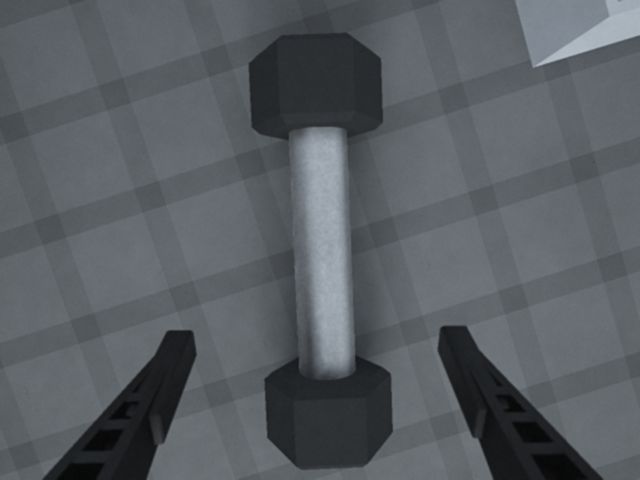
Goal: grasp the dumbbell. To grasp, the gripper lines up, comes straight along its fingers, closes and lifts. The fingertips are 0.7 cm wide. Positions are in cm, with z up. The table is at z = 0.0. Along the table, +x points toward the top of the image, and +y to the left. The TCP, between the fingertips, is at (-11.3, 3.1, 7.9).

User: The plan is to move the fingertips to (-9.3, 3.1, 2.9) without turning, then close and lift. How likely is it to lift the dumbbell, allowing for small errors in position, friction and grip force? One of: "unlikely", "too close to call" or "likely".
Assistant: too close to call
